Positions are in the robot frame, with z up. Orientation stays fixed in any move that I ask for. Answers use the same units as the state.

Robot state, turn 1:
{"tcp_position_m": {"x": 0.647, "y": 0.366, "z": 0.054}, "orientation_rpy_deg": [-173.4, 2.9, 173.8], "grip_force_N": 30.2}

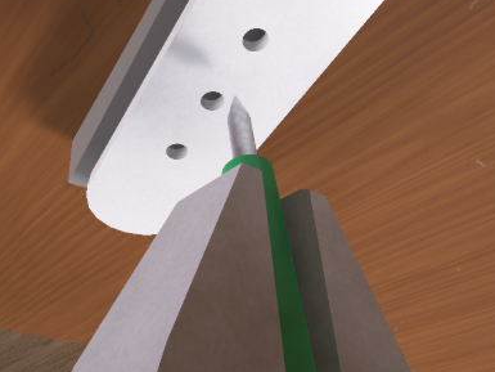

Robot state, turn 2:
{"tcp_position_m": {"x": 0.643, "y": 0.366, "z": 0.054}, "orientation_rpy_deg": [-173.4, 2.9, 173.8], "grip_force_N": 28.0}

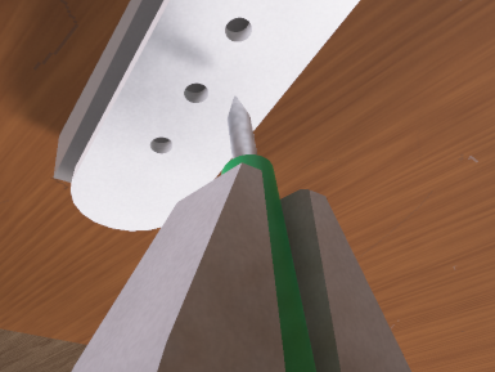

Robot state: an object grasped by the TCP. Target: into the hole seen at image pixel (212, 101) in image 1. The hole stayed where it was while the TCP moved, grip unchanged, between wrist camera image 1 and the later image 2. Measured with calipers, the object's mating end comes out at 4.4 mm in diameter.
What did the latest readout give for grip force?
28.0 N

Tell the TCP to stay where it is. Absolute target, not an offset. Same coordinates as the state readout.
{"x": 0.643, "y": 0.366, "z": 0.054}
